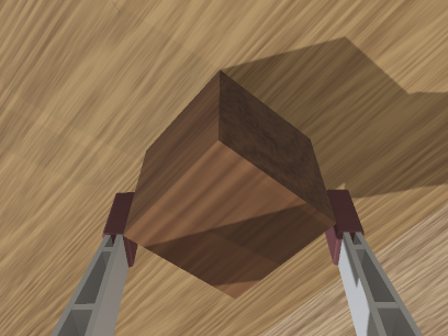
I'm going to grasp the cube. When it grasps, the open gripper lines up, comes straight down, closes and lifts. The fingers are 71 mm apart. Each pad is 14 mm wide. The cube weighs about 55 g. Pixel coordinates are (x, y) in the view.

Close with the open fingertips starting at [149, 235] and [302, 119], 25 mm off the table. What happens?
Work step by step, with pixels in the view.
Way in: clear.
The fingers overlap it by 20 mm from their tips.
Width at the pads: 46 mm
Once gripped, the pads press on it about 5° from head-on.
Weight: about 55 g
Center of mass: [227, 181], 3 mm horizontally from the middle of where it's gripped
The pads can hold that.
Answer: It's held firmly, and lifts cleanly.
